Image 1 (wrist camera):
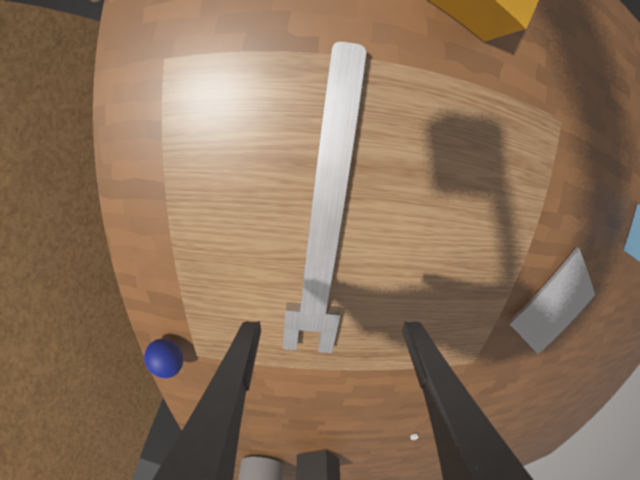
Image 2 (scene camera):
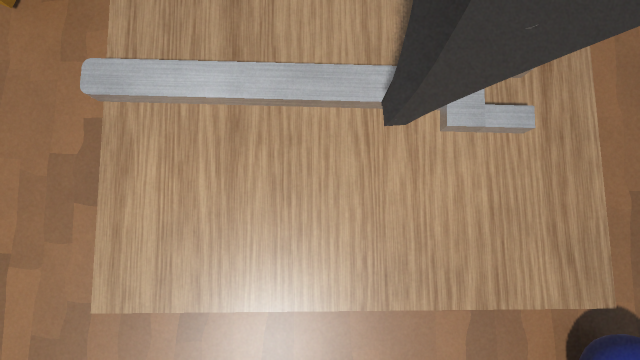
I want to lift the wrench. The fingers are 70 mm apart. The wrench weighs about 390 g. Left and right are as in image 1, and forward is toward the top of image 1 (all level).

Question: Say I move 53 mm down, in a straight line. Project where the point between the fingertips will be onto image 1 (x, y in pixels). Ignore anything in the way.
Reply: (328, 271)

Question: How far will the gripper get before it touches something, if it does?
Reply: All the way

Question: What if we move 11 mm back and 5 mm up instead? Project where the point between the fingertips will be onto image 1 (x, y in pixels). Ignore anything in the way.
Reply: (332, 350)

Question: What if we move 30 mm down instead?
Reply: (330, 292)

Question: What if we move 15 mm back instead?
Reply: (332, 348)

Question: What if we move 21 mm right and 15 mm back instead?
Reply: (373, 347)
